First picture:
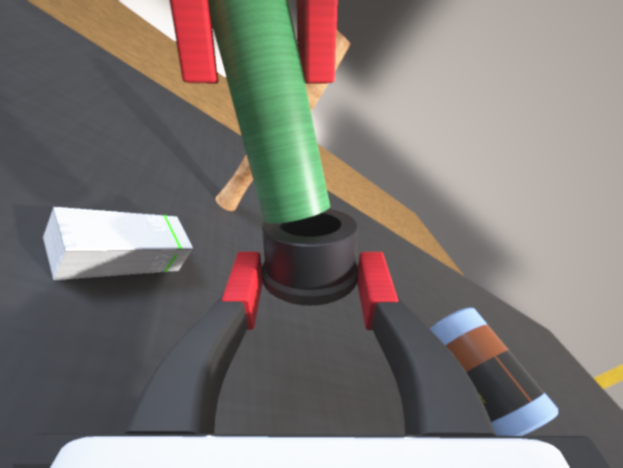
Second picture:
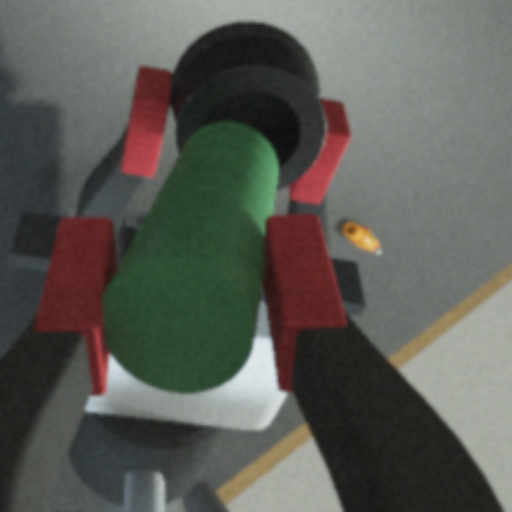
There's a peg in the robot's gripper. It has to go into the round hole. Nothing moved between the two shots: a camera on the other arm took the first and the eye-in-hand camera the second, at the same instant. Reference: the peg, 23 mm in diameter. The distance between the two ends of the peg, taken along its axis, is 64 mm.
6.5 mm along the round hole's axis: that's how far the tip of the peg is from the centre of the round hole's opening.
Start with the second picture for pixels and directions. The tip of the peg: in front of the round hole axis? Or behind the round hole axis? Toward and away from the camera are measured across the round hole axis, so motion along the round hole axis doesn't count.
Behind
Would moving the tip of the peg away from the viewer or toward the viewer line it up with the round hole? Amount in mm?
4.2 mm toward
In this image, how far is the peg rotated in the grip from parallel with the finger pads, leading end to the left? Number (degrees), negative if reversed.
-10
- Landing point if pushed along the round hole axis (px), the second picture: (226, 154)
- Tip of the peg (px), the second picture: (227, 169)
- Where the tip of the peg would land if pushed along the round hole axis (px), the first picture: (297, 230)
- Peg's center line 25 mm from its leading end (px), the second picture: (212, 215)
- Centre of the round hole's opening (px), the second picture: (251, 135)
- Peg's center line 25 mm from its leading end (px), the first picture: (279, 137)
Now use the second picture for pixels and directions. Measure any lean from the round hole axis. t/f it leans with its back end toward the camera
true
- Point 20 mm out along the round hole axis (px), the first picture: (310, 169)
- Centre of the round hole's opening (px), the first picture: (310, 223)
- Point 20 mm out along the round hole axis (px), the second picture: (258, 184)
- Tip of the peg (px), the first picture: (296, 212)
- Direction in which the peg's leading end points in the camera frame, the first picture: [0.21, 0.94, 0.27]
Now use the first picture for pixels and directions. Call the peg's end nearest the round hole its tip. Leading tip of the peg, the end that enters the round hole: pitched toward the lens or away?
Toward the lens
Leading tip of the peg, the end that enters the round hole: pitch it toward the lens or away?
Away
